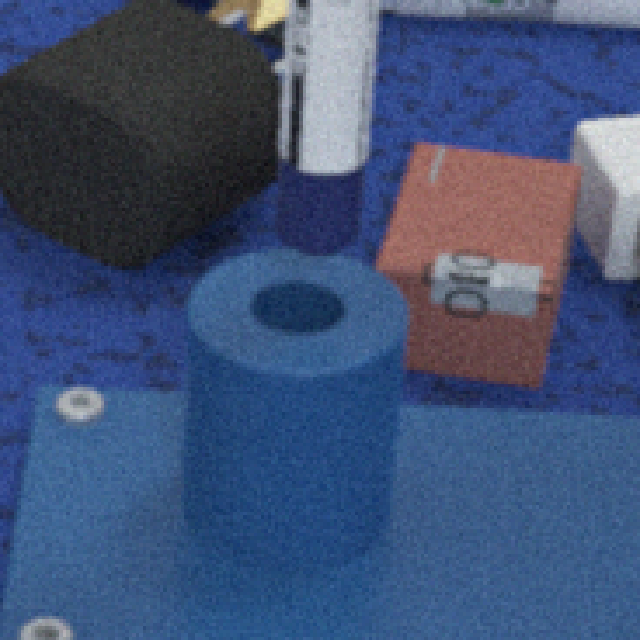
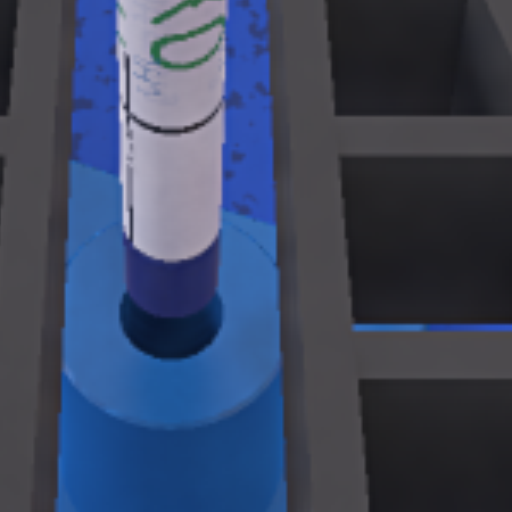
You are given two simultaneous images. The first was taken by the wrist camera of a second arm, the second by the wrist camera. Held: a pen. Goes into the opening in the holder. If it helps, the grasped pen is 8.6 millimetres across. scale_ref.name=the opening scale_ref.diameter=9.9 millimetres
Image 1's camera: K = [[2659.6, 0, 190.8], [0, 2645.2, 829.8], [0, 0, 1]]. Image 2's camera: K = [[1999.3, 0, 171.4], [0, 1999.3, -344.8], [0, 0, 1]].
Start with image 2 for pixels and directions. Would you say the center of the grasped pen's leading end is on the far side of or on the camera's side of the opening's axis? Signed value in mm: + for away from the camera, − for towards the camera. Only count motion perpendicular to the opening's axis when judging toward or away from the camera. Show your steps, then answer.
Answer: Image 2: leading end at (171, 281), opening at (171, 312)
Image 1: leading end at (317, 238), opening at (298, 307)
Let g be the gap along the axis, d the offset away from image 2's camera, and s the offset to the right in image 2
s ≈ 0.0 mm
In image 2 it looks 2.7 mm out along the axis: 0.52 g + 0.85 d = 2.7
In image 1 it looks 7.0 mm out along the axis: 0.83 g - 0.2 d + 0.52 s = 7.0
Solving: g = 8.0 mm, d = -1.7 mm
Answer: -1.7

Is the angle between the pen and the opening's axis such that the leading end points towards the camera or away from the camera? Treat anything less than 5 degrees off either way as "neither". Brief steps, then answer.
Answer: Leading end at (171, 281)
30 mm back along its center line: (171, 77)
If it were straight, that would be at (171, 77)
The difference has a component of 0.0 px towards the camera
At about 9.91 px/mm, that's 0.0 / 9.91 = 0.0 mm
Its top leans asin(0.0 / 30) = 0° that way
Answer: neither
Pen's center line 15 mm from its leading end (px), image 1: (326, 105)
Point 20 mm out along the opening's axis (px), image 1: (308, 134)
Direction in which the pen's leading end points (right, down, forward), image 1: [-0.02, 0.71, 0.70]
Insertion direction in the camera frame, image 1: [-0.02, 0.71, 0.70]
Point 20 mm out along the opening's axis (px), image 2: (171, 188)
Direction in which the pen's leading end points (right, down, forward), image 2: [0.00, 0.76, 0.65]
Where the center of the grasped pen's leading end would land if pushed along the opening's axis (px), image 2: (171, 328)
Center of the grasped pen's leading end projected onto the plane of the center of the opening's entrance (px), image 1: (313, 304)
